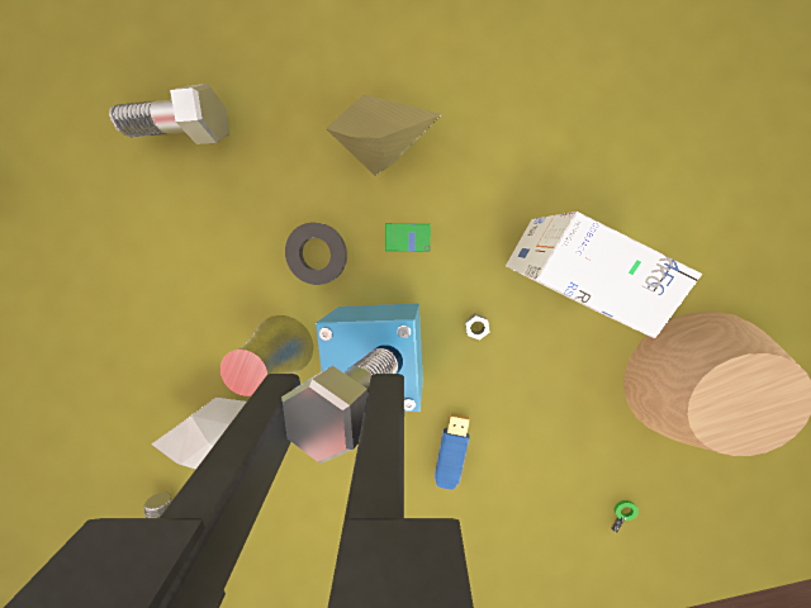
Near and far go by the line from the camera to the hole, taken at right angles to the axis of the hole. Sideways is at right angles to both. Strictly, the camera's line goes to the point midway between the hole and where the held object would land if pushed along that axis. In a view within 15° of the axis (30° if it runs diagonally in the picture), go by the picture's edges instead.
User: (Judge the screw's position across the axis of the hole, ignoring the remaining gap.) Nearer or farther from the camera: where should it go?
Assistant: farther

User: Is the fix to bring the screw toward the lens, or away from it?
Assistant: Away from the lens, 3.3 mm.

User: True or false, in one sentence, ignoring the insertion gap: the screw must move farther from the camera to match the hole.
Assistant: True, it must move farther from the camera.

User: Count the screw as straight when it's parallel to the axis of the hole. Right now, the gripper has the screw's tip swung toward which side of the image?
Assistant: Right

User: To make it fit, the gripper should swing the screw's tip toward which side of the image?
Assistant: Left
